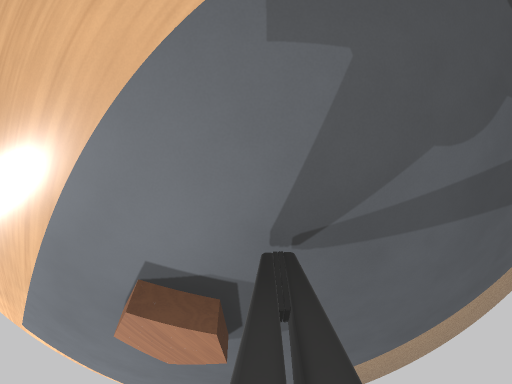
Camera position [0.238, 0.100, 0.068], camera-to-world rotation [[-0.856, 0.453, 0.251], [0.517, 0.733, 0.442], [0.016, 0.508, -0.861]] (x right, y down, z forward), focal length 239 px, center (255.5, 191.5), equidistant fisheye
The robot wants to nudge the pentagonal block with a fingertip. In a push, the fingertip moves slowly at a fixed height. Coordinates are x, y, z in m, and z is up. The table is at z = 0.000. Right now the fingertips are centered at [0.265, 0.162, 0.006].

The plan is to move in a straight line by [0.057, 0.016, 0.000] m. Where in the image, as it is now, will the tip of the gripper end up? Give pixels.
[193, 313]

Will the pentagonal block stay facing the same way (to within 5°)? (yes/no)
yes
